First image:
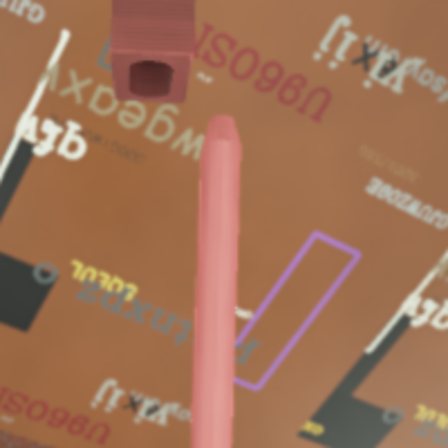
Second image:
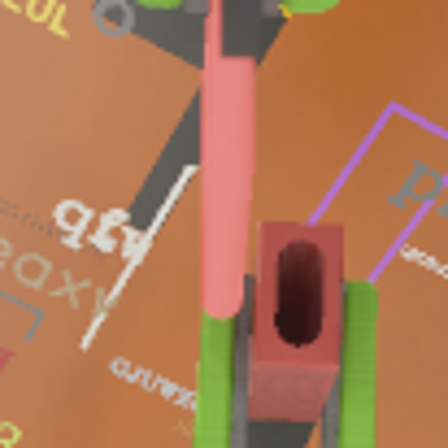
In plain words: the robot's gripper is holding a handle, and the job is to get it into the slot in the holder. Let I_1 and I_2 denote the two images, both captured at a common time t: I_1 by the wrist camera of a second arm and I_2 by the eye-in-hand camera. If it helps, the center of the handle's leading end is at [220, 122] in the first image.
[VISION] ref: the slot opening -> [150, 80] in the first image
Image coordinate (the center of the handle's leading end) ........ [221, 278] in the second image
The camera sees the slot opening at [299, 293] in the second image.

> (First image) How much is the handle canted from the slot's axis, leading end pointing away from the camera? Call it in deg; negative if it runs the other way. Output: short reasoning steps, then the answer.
If it were straight, the handle would be seen about 72° from end-on
It's seen about 75° from end-on
Its rear end leans 75 - 72 = 3° farther from the camera, so its leading end points closer to the camera
Answer: -3
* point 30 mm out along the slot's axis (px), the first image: [140, 295]
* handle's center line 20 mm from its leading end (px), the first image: [216, 267]
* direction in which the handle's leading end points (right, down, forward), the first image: [0.04, -1.00, 0.08]
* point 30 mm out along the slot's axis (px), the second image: [319, 215]
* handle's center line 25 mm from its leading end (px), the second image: [224, 198]
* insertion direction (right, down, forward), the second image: [-0.01, 0.12, 0.99]
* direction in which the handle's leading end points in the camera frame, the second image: [-0.01, 0.17, 0.99]
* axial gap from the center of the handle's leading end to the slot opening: 5.7 mm
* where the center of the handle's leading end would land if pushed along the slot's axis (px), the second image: [220, 291]
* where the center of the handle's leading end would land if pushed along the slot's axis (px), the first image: [222, 82]
